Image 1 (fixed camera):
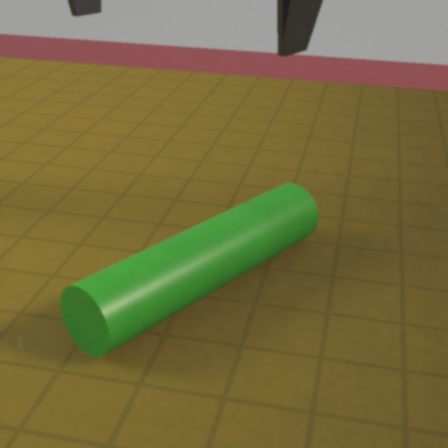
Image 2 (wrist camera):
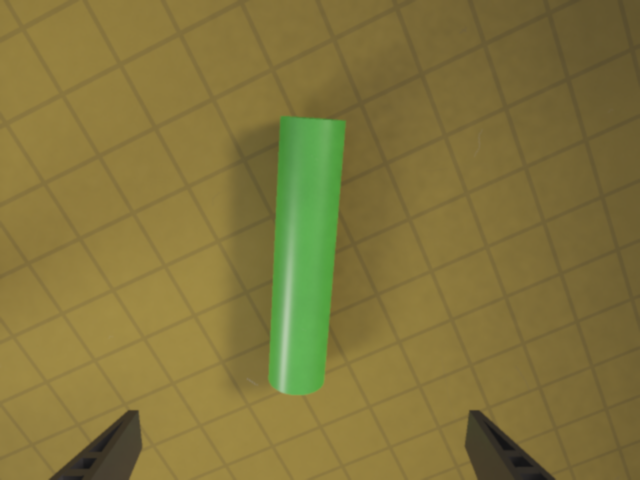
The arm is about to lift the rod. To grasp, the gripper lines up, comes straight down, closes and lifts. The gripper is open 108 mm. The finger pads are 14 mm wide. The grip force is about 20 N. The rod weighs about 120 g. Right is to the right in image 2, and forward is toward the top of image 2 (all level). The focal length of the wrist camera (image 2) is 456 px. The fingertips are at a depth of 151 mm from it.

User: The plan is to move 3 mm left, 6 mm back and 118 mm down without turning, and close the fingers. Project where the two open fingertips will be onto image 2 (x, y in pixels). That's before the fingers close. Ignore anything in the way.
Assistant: [208, 300] and [393, 301]

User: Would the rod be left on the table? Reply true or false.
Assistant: false
